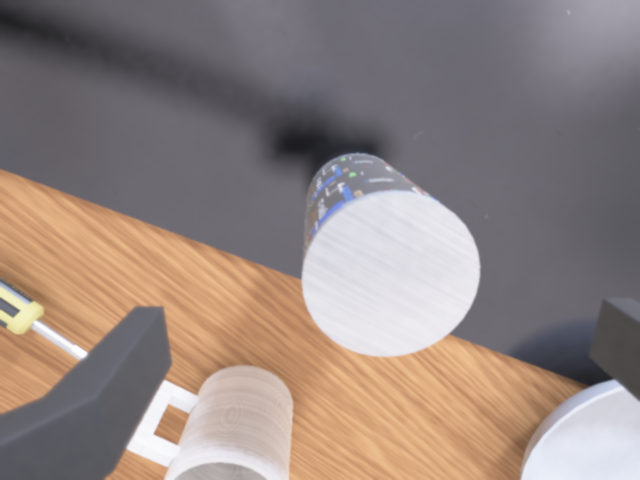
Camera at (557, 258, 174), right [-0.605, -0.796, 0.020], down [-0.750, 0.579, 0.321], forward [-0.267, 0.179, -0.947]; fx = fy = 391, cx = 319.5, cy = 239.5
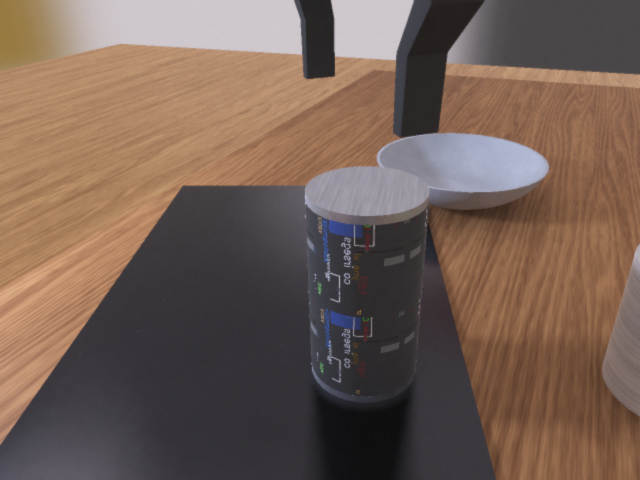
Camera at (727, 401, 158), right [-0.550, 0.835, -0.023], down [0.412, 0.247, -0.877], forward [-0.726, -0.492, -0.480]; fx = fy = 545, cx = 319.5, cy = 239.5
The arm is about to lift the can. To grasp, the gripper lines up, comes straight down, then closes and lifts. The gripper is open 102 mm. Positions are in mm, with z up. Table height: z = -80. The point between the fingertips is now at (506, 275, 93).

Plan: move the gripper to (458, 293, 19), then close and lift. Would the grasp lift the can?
No
